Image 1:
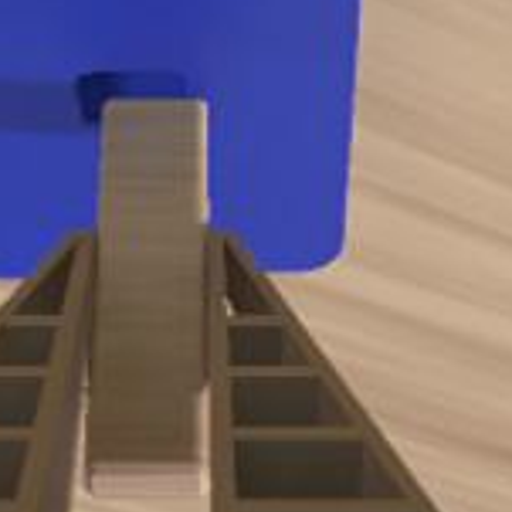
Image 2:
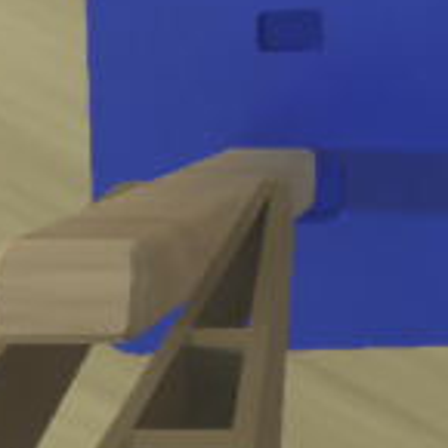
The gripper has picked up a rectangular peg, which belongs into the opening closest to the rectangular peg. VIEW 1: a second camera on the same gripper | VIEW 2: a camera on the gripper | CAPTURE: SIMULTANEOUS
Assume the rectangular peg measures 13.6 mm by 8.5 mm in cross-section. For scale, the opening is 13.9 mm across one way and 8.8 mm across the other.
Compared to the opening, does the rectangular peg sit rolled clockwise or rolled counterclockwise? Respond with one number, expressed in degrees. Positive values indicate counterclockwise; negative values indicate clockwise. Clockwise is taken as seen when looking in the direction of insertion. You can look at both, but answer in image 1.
-2
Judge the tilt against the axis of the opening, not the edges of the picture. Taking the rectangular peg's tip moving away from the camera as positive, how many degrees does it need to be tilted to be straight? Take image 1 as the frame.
9°
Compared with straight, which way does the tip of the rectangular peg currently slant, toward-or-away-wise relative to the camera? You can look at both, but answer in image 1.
Toward the camera
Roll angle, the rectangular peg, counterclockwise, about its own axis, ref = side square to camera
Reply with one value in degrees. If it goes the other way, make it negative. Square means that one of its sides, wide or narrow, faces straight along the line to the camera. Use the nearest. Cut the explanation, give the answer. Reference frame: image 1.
3
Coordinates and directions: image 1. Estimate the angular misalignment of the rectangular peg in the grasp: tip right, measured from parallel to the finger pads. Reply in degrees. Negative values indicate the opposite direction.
0
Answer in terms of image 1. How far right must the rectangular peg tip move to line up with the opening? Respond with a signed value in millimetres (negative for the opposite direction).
-3.6
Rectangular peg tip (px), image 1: (156, 114)
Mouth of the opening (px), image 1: (130, 99)
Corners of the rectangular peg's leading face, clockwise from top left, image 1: (111, 98), (199, 98), (199, 130), (114, 130)
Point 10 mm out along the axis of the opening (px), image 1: (127, 149)
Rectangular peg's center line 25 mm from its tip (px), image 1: (152, 270)
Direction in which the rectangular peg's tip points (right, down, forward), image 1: [0.00, -0.80, 0.60]
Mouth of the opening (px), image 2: (295, 190)
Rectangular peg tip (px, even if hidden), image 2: (269, 178)
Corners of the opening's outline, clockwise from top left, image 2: (246, 162), (341, 159), (343, 219), (248, 222)
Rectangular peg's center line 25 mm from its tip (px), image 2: (198, 217)
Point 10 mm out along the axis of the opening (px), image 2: (271, 218)
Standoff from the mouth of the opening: 0.7 mm
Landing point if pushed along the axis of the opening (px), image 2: (271, 176)
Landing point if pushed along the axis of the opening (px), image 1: (156, 111)
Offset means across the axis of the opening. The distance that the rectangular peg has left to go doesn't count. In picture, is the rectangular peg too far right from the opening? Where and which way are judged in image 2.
No
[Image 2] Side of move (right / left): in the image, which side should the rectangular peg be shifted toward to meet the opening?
Right
